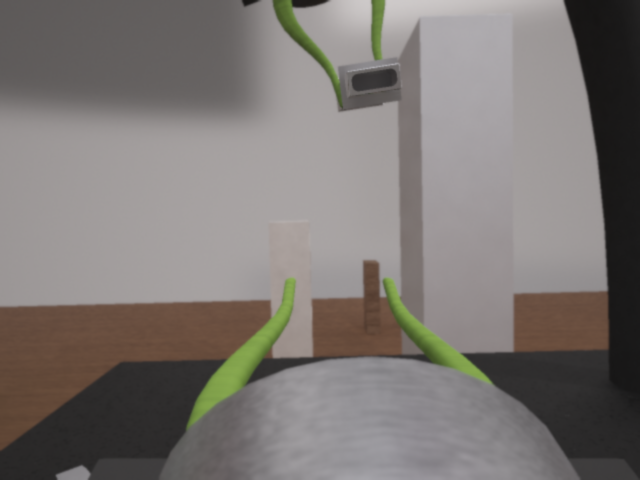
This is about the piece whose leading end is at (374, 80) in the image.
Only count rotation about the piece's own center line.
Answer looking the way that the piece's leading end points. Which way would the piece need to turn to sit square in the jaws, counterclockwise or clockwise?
clockwise

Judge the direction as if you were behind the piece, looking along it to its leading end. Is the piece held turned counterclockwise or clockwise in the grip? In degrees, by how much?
counterclockwise, 10°

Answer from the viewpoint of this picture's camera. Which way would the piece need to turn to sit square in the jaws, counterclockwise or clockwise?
counterclockwise

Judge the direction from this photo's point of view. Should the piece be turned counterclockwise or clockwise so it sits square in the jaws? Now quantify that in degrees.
counterclockwise, 10°
